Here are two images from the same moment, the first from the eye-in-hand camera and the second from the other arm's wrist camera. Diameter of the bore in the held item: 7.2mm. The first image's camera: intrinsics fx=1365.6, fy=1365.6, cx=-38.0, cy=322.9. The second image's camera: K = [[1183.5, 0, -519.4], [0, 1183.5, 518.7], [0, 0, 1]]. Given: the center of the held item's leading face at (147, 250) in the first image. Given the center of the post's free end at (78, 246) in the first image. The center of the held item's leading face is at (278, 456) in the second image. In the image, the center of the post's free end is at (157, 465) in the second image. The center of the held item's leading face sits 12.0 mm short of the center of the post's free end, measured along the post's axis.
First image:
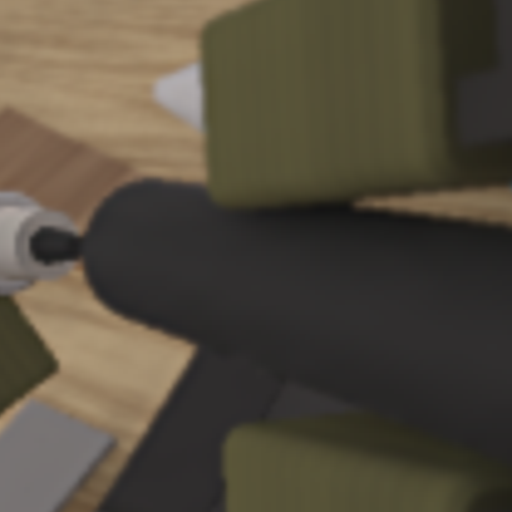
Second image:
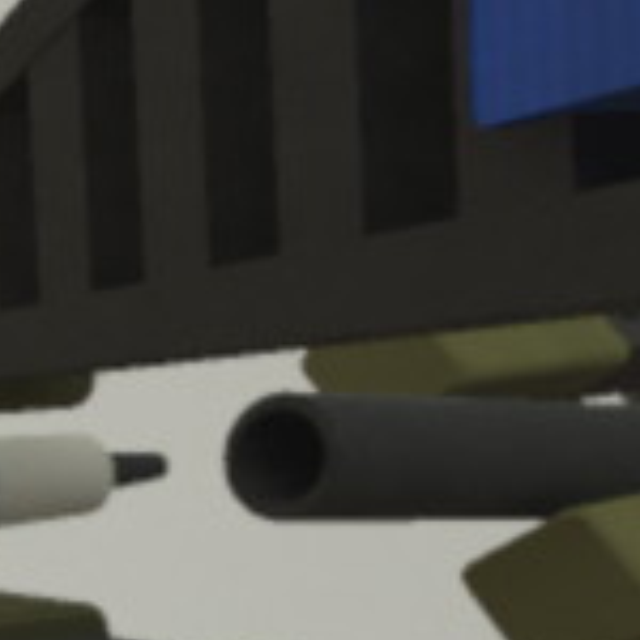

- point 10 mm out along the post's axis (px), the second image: (261, 455)
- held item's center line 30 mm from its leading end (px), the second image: (557, 461)
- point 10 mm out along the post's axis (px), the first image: (129, 249)
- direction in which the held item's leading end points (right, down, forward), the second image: [-0.96, 0.00, -0.30]
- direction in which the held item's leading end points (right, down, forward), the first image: [-0.30, -0.16, 0.94]
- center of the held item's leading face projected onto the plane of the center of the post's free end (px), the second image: (153, 469)
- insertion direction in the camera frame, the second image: [-0.94, 0.09, -0.32]
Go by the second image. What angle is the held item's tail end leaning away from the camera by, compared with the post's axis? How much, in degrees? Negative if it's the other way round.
-1
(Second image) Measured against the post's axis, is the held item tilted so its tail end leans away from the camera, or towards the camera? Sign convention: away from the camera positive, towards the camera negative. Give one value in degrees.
-1
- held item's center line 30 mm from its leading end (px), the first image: (425, 319)
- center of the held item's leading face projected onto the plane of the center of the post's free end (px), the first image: (83, 247)
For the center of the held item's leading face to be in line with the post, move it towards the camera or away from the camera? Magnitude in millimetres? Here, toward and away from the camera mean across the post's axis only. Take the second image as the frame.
towards, 0.3 mm
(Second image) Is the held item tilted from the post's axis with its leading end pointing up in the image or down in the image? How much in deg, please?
up, 5 deg
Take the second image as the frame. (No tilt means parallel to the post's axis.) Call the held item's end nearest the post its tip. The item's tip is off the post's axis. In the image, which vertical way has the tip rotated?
Up
